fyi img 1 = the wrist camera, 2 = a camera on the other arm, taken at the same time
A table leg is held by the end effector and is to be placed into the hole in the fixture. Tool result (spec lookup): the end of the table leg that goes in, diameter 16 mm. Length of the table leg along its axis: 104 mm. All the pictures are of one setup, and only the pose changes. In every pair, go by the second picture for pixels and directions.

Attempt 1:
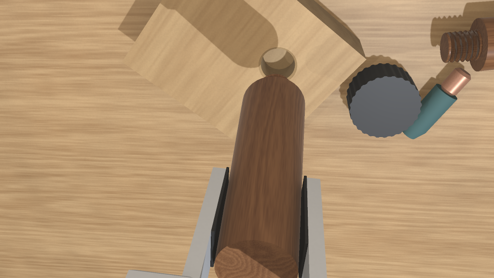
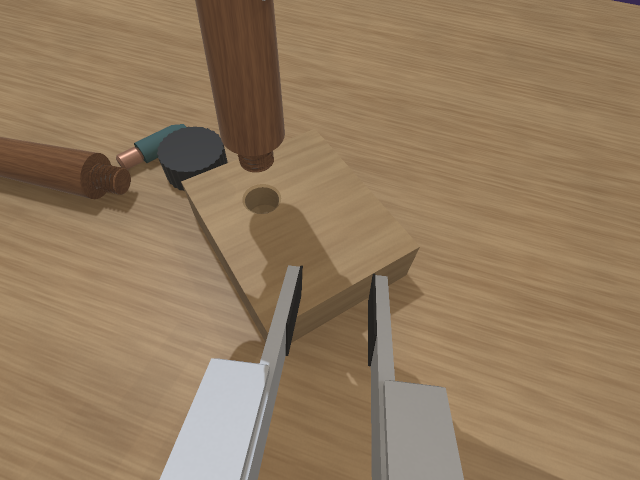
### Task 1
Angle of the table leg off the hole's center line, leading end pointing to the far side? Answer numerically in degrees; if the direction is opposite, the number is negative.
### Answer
0.0
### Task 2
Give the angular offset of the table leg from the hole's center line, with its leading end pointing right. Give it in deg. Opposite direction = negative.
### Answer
0.0

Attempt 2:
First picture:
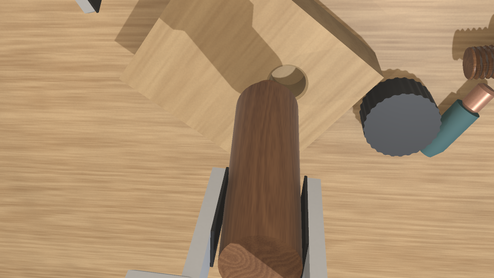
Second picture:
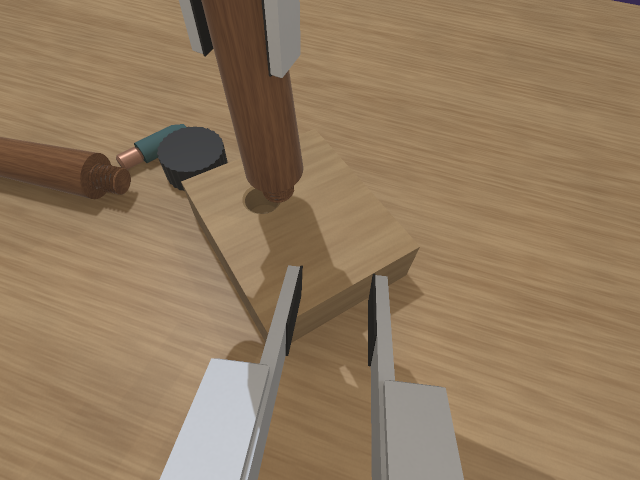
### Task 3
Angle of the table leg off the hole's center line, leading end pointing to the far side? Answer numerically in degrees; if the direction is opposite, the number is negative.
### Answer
2.6
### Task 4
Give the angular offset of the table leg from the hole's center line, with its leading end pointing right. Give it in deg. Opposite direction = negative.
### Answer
4.3

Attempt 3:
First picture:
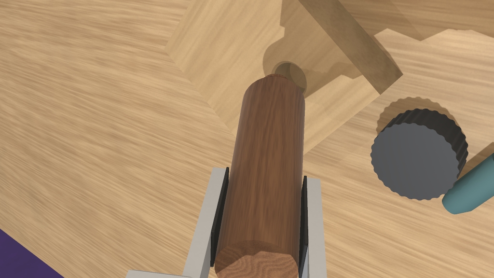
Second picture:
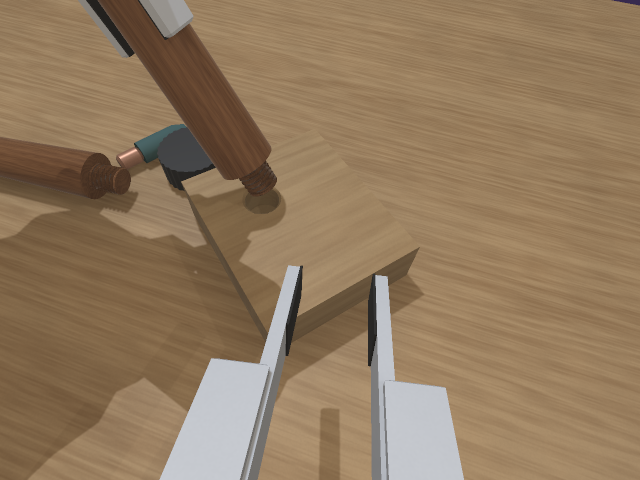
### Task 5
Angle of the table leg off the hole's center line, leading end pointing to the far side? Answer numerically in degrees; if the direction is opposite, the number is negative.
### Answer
-18.6
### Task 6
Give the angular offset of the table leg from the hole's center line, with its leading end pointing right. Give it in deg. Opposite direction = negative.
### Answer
24.2

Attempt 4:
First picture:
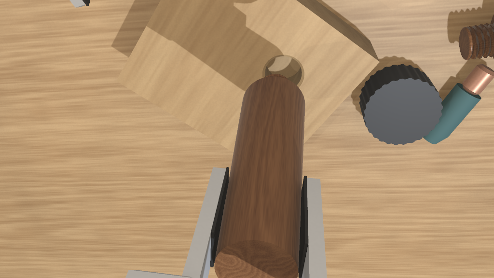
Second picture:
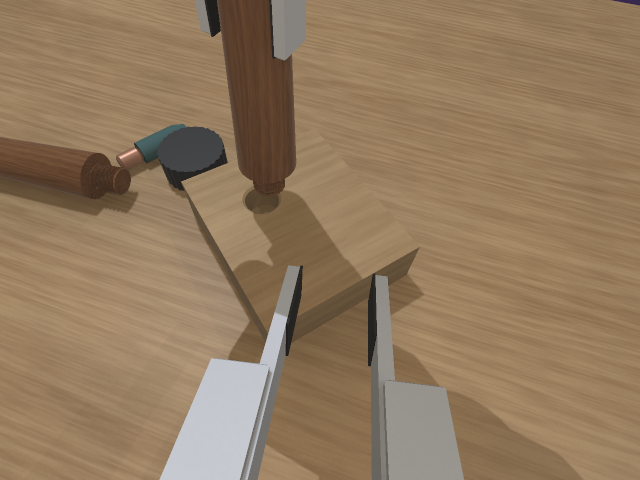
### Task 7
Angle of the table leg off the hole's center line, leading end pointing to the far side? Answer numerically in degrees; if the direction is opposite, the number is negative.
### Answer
-0.1
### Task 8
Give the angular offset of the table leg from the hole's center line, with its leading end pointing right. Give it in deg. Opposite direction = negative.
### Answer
-0.8
